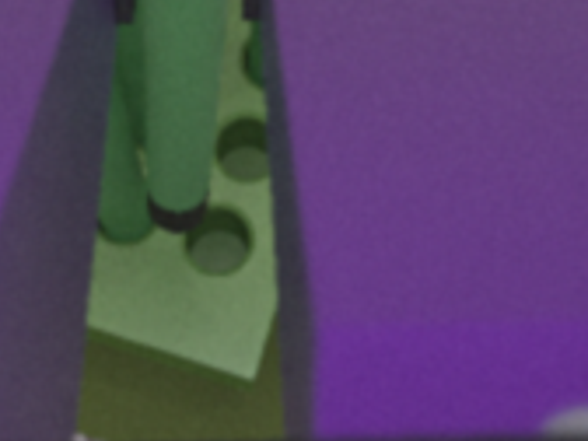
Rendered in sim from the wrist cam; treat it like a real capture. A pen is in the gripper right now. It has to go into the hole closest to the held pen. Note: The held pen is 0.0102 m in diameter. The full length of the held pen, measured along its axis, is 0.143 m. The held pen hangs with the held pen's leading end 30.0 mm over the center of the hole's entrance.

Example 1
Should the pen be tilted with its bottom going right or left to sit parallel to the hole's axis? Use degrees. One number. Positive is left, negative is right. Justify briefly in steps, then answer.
Bottom at [177, 205]
50 mm back along its center line: [181, 101]
If it were straight, that would be at [163, 132]
The difference has a component of 17.1 px right
At about 7.27 px/mm, that's 17.1 / 7.27 = 2.4 mm
Its rear end leans asin(2.4 / 50) = 3° that way, so its bottom points left
Answer: -3
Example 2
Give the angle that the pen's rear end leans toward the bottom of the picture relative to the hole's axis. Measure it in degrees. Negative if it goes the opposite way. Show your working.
Bottom at [177, 205]
50 mm back along its center line: [181, 101]
If it were straight, that would be at [163, 132]
The difference has a component of 31.8 px toward the top of the picture
At about 7.09 px/mm, that's 31.8 / 7.09 = 4.5 mm
Its rear end leans asin(4.5 / 50) = 5° that way, so its bottom points toward the bottom of the picture
Answer: -5
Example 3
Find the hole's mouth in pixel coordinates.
[217, 238]
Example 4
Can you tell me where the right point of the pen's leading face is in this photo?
[201, 206]
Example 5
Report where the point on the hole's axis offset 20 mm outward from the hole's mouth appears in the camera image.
[216, 217]
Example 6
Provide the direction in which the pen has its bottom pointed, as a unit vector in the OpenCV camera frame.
[-0.05, 0.46, 0.89]
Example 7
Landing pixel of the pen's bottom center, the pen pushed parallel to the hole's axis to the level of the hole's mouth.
[183, 237]
